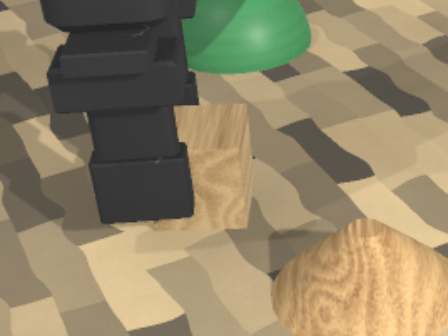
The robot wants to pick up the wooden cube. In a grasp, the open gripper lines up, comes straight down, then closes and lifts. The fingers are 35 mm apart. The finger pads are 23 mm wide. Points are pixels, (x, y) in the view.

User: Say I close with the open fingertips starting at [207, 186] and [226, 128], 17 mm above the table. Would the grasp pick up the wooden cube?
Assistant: Yes.
